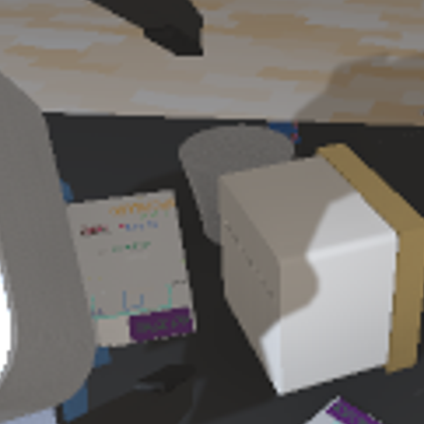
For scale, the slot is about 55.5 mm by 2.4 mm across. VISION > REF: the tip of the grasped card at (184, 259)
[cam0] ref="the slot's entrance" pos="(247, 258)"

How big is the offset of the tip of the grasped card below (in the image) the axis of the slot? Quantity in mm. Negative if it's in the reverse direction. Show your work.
Leading end at (184, 259), slot at (247, 258)
Gap along the axis ≈ 24.4 mm
Pushed straight in, it lands at (247, 244)
Its miss has a component of 13.1 px up in the image
Scale that way ≈ 2.65 px/mm
Offset = 13.1 / 2.65 = 4.9 mm
So: -4.9
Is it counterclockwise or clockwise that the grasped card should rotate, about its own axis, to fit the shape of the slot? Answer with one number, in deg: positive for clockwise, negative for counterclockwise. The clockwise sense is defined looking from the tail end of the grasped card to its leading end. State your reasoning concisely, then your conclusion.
Across its leading end, its midline runs from (173, 193) to (196, 328)
Matched to the slot, that would run from (174, 223) to (197, 301)
So it's rolled about 42° clockwise
So: -42
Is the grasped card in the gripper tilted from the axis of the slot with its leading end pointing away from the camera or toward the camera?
Toward
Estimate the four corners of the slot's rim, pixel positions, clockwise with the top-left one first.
(224, 219), (274, 297), (274, 303), (224, 224)
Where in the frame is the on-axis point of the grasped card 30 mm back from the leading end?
(102, 272)
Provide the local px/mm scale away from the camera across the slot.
0.7
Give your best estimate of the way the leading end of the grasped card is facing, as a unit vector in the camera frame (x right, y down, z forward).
[0.97, -0.14, 0.19]
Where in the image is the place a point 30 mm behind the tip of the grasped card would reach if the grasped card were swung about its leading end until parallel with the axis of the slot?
(103, 277)
